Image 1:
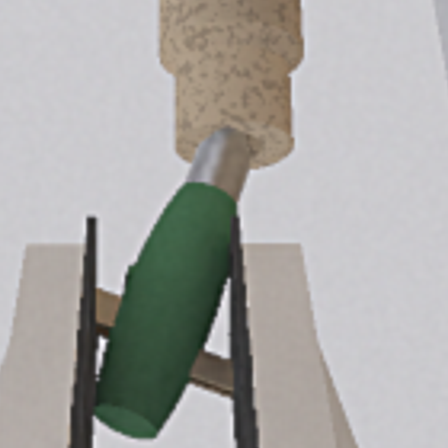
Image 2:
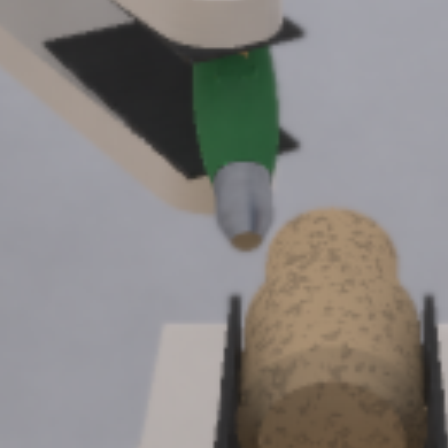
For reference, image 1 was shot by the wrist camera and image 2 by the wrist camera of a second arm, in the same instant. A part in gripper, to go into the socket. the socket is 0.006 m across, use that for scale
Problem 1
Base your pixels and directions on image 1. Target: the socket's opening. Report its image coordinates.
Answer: (234, 146)
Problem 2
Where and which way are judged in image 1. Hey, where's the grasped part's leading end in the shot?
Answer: (232, 135)
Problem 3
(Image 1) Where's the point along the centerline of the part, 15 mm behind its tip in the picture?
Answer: (180, 274)
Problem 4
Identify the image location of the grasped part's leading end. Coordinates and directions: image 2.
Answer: (246, 241)
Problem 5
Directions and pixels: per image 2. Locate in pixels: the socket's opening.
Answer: (331, 264)
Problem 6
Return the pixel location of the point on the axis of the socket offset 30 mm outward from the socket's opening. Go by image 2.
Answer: (331, 105)
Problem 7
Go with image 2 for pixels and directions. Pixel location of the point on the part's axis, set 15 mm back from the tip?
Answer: (237, 117)
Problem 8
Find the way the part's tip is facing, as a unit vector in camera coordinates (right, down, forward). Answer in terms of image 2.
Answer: [0.10, 0.68, -0.73]
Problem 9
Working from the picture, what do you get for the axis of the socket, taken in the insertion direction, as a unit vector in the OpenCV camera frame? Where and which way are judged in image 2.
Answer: [0.00, 0.40, -0.92]
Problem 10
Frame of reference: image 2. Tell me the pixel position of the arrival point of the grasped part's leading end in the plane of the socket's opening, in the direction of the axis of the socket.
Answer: (245, 256)
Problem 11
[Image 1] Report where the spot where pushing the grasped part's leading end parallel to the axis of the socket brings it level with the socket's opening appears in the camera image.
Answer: (231, 112)
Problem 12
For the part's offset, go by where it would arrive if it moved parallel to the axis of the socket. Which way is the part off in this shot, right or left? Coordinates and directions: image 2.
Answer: It's off to the left.
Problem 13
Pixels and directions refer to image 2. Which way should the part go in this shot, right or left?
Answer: It should go right.
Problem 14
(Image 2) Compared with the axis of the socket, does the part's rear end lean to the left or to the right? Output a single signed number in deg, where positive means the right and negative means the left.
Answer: -7
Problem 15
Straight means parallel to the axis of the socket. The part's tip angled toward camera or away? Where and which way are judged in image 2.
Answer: away
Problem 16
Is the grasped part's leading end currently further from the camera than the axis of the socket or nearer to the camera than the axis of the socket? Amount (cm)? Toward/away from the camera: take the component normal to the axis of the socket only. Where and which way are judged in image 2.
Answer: 0.05 cm nearer
